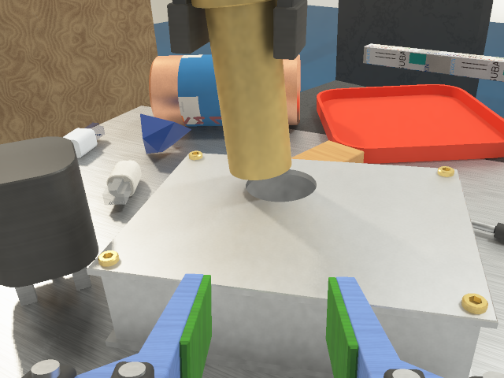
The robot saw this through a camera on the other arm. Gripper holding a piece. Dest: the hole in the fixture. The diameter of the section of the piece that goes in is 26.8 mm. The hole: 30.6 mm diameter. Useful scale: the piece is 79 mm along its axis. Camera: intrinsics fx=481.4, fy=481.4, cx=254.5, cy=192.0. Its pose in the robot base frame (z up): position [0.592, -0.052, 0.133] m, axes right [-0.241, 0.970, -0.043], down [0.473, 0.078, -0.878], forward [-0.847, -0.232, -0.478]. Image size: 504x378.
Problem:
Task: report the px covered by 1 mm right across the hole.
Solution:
2.3
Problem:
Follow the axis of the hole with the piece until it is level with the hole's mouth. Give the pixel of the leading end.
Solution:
x=261, y=183
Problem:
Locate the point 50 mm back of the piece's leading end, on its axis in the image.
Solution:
x=246, y=46
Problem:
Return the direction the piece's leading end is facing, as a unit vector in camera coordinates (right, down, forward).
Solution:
[0.11, 0.88, 0.46]
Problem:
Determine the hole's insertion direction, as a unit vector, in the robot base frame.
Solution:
[0.00, 0.00, -1.00]
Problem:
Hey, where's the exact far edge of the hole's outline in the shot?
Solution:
x=279, y=169
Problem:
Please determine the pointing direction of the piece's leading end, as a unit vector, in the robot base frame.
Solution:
[0.00, 0.07, -1.00]
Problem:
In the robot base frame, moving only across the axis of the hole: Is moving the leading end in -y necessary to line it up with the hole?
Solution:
No
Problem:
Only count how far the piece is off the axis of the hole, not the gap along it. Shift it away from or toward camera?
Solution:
Toward
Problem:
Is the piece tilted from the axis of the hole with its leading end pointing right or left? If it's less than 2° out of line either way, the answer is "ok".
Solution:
Right
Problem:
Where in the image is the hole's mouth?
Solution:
x=281, y=184
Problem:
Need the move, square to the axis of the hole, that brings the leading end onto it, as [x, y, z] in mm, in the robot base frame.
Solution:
[-0.2, 8.7, 0.0]
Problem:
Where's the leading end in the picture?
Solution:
x=260, y=166
